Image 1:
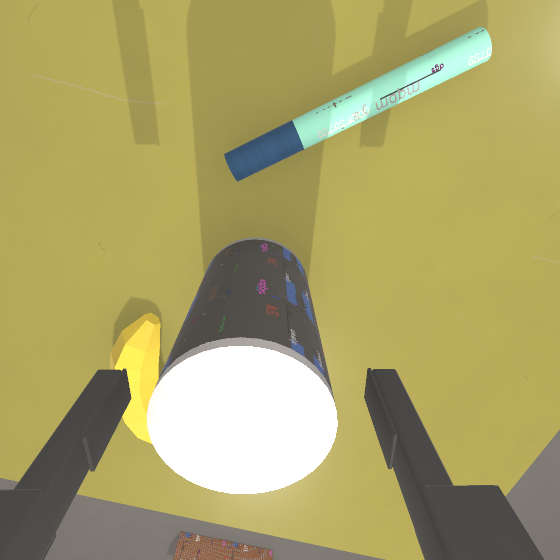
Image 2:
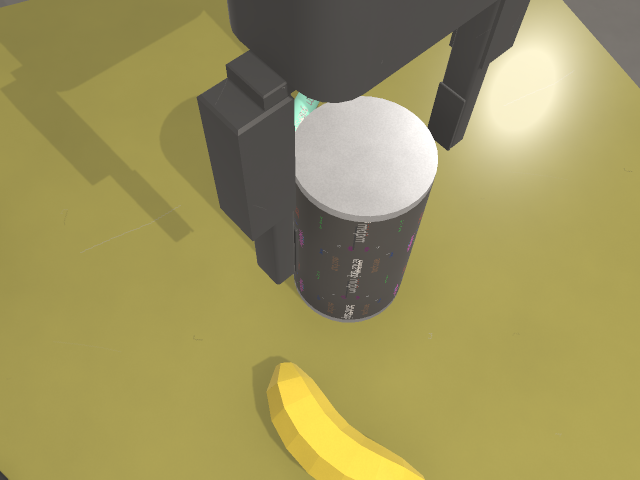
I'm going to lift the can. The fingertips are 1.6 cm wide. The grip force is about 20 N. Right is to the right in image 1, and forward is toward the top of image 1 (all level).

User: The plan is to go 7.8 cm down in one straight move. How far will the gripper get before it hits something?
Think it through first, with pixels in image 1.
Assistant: Path of the gripper's tip: [248, 383] to [255, 302]
Height above the table: 9.1 cm to 1.3 cm
Nothing is in the way.
Answer: All the way
